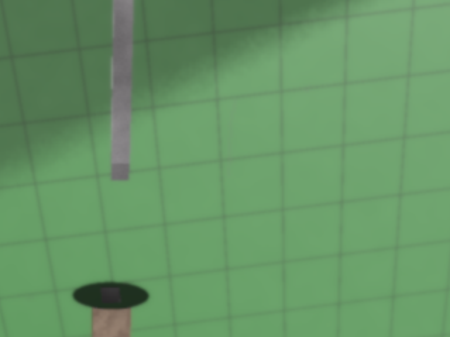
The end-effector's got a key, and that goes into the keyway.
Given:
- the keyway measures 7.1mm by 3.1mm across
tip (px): (119, 179)
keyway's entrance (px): (110, 295)
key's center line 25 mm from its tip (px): (122, 3)
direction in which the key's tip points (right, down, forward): [-0.03, 0.95, 0.30]
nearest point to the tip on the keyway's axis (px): (112, 174)
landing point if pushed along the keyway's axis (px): (117, 301)

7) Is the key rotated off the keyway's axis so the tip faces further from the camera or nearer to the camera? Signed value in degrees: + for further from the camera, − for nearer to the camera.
0

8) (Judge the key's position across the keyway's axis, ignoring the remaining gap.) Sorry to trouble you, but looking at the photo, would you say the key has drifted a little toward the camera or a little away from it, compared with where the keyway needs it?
toward

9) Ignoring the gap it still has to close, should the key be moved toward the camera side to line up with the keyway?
No
